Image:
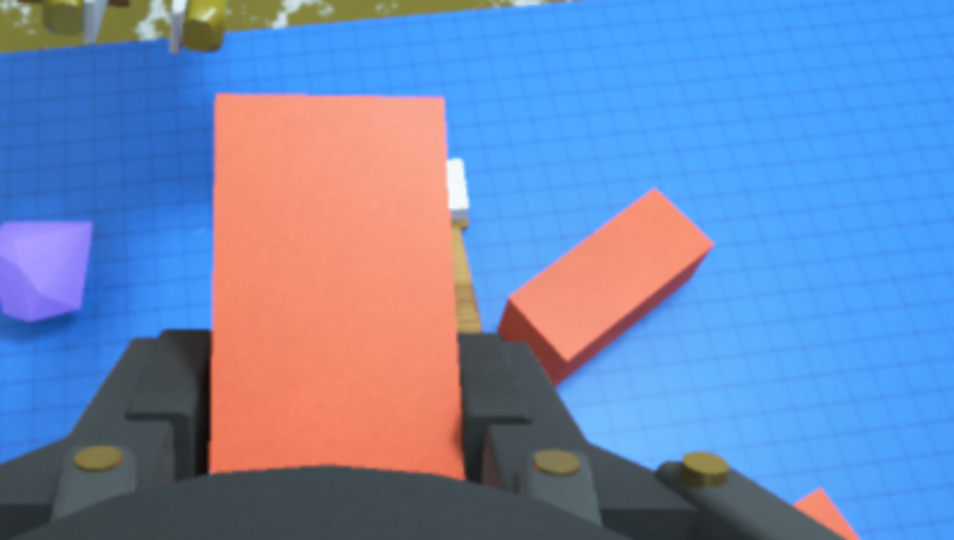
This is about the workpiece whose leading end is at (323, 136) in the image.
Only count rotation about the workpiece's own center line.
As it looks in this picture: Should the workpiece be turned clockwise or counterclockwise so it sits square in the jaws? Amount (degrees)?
Counterclockwise, 4.3°
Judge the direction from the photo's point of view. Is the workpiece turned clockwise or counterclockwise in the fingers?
Clockwise
